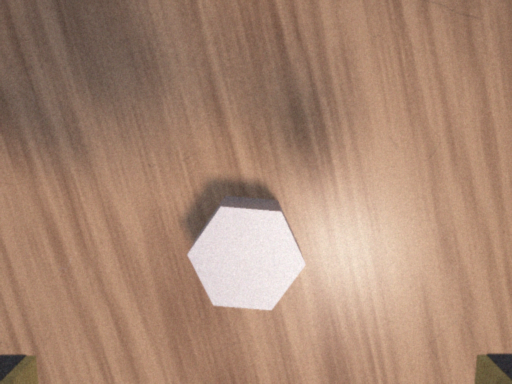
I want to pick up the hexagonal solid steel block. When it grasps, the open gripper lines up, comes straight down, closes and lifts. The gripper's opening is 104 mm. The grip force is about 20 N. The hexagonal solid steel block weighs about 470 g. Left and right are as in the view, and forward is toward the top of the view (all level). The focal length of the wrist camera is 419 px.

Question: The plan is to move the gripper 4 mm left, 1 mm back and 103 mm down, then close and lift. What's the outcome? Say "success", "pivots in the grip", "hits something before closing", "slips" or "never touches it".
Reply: success

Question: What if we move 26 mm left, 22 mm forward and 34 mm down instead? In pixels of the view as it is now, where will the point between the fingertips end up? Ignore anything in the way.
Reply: [172, 250]
